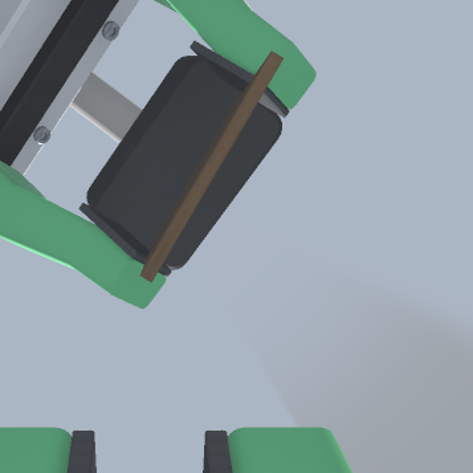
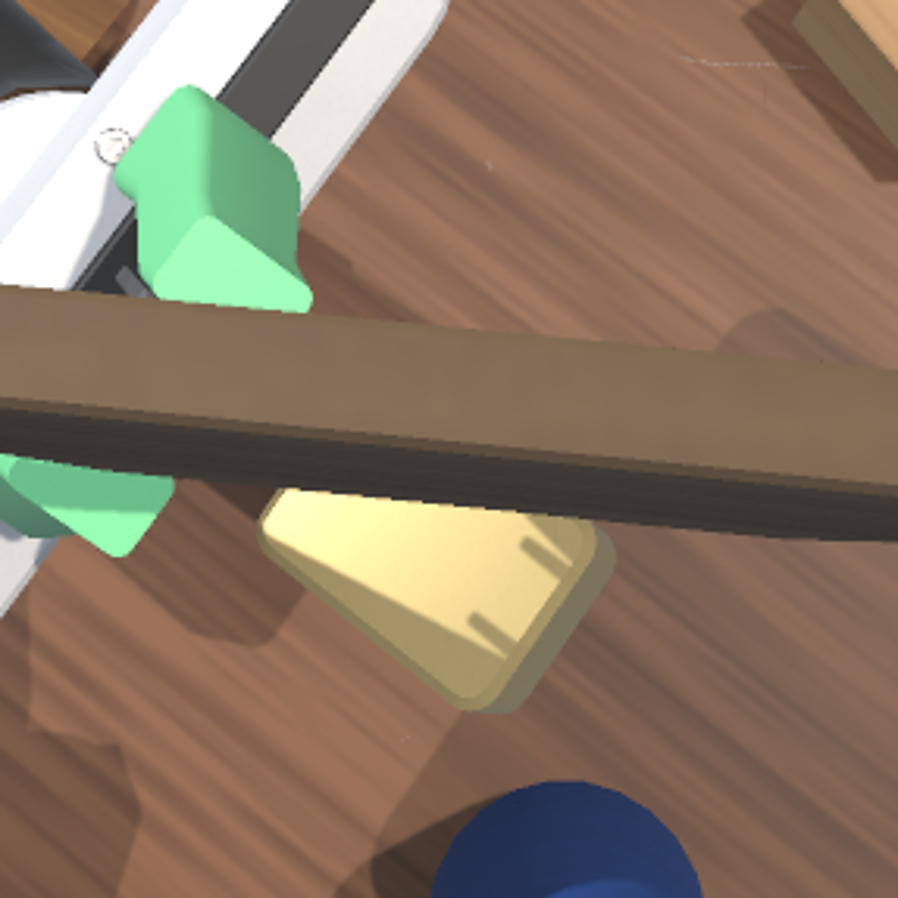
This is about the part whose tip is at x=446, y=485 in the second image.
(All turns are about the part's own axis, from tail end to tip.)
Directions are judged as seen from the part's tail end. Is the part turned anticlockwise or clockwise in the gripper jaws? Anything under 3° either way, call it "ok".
clockwise

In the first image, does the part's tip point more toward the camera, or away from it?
toward
